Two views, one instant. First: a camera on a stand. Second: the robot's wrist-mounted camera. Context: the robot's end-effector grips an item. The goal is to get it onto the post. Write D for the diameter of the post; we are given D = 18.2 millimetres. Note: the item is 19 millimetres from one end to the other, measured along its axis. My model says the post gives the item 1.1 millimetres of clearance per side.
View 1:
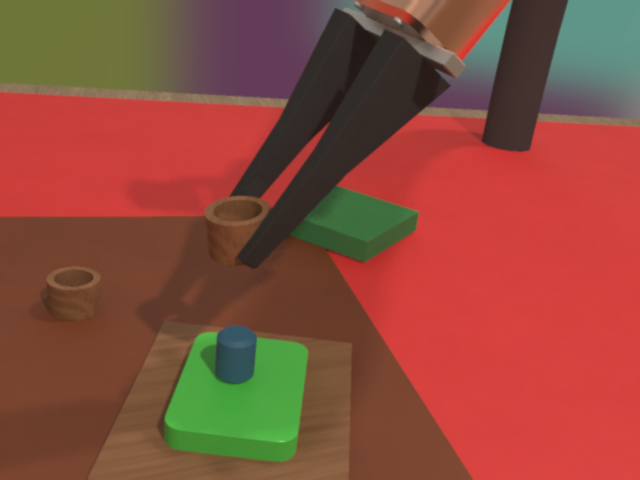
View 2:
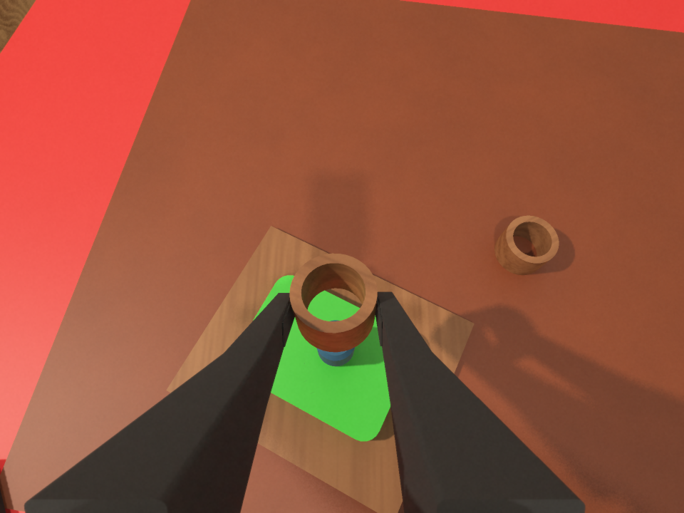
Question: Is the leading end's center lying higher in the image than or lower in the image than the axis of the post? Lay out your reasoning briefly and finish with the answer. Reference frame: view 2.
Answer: Leading end at (335, 314), post at (335, 339)
Gap along the axis ≈ 41.5 mm
Pushed straight on, it lands at (336, 337)
Its miss has a component of 2.0 px toward the top of the picture
Scale that way ≈ 2.25 px/mm
Offset = 2.0 / 2.25 = 0.9 mm
Answer: Higher

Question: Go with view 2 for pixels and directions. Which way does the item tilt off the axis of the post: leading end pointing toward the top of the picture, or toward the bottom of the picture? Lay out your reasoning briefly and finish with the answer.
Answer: Leading end at (335, 314)
10 mm back along its center line: (334, 302)
If it were straight, that would be at (335, 306)
The difference has a component of 4.3 px toward the top of the picture
At about 2.91 px/mm, that's 4.3 / 2.91 = 1.5 mm
Its tail end leans asin(1.5 / 10) = 9° that way, so its leading end points toward the bottom of the picture
Answer: Down
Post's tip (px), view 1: (237, 333)
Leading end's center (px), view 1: (241, 249)
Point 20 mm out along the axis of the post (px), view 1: (240, 294)
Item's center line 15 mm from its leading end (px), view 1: (238, 218)
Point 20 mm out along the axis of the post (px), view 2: (335, 329)
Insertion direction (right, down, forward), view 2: [-0.01, 0.37, 0.93]
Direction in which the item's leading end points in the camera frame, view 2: [0.02, 0.50, 0.86]
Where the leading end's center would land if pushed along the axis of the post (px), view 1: (235, 333)
